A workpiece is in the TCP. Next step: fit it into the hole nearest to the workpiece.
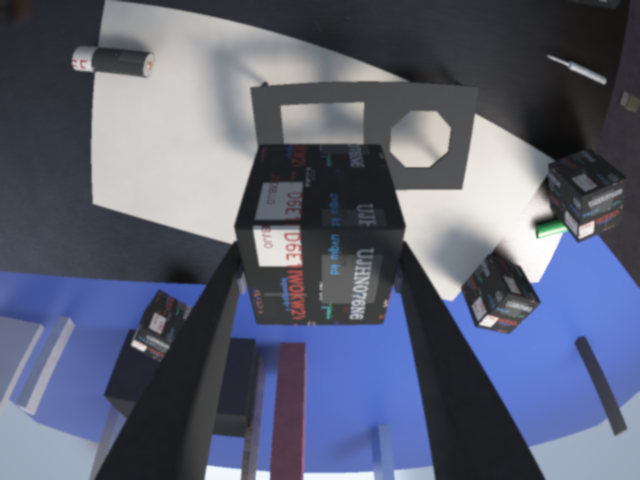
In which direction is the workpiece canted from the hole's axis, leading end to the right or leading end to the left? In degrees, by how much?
0°
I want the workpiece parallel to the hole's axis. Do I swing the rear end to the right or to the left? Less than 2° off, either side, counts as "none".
none
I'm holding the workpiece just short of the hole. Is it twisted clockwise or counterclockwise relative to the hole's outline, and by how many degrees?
Clockwise, 2 degrees.
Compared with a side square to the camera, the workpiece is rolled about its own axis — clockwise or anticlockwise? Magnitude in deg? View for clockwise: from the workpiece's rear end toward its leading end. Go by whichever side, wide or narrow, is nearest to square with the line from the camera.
0°
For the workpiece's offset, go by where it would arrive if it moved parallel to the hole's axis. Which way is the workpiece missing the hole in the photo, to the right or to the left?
It's missing it to the left.
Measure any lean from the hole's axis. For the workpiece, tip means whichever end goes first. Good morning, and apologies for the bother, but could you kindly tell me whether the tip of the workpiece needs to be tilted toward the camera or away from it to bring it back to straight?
Away
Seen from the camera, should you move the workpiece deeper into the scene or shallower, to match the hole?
Deeper
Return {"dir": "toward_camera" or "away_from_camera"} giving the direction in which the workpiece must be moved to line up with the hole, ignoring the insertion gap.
{"dir": "away_from_camera"}
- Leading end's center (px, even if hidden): [319, 192]
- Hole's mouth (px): [323, 141]
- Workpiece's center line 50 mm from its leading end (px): [319, 263]
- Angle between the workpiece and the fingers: 7°
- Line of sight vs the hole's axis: 22°
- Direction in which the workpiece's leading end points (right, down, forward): [0.00, -0.67, 0.74]
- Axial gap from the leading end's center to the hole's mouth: 82.5 mm
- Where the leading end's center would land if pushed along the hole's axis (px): [319, 135]
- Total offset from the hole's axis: 5.9 mm
